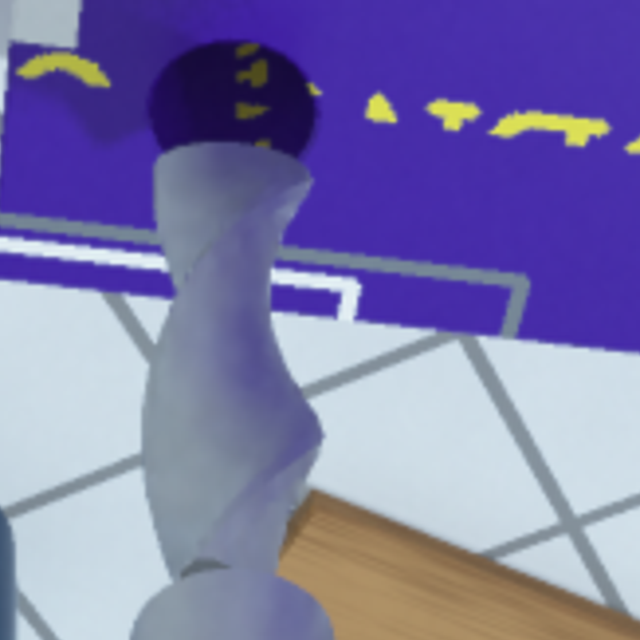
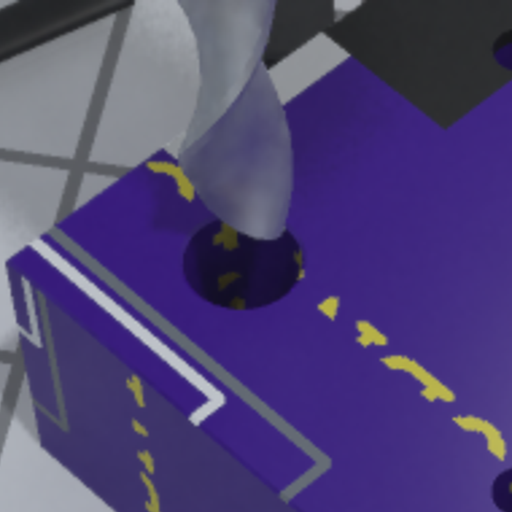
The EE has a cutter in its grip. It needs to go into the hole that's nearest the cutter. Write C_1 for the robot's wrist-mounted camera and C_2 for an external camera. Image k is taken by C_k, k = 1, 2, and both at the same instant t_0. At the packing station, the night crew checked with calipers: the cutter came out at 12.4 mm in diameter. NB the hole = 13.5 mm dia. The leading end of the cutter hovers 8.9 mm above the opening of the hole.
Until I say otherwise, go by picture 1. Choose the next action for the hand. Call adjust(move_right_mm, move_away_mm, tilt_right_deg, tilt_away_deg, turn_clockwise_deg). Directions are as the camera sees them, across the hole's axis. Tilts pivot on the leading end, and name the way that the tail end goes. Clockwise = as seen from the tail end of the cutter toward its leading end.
adjust(0.0, 0.4, 0, 0, 0)
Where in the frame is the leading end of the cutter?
x=232, y=173
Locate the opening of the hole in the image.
x=232, y=117
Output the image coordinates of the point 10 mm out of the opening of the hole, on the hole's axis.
x=232, y=185
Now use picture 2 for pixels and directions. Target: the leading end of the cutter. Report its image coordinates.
x=239, y=206
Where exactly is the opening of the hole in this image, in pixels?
x=242, y=259
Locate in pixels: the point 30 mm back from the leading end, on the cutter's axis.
x=221, y=20
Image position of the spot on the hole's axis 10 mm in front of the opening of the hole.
x=236, y=202
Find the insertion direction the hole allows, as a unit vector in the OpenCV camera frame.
[-0.06, 0.49, 0.87]
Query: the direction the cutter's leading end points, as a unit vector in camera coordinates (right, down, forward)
[-0.07, 0.50, 0.87]
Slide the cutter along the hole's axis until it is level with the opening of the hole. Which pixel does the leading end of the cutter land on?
x=244, y=256
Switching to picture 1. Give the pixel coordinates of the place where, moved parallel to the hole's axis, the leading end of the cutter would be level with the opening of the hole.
x=232, y=112
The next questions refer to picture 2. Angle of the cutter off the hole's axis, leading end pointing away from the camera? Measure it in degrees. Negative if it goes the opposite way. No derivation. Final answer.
0
